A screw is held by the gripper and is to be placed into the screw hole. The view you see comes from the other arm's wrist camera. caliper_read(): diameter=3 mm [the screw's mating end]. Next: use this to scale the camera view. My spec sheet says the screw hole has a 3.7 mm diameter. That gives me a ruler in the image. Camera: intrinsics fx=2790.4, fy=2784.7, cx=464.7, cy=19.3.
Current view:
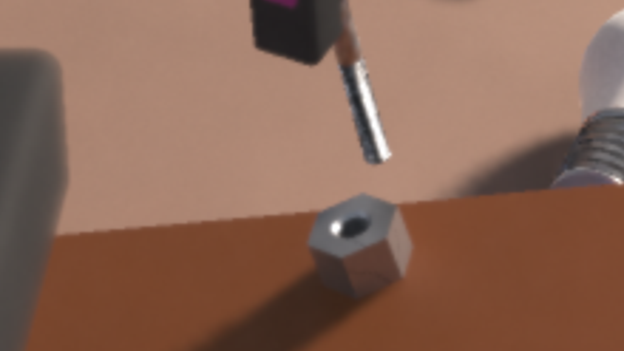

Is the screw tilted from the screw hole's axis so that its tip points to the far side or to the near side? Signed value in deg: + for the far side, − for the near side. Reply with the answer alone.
3

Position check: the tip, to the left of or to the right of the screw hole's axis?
Right

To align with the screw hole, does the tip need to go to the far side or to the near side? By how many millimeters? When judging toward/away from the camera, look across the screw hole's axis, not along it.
7.8 mm to the near side

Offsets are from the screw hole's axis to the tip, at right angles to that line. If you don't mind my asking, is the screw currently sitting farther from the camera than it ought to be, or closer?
farther
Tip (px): (377, 156)
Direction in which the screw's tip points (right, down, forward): [0.19, 0.78, 0.59]
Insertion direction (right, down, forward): [0.27, 0.79, 0.55]
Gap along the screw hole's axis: 1.8 mm
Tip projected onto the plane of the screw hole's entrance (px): (382, 169)
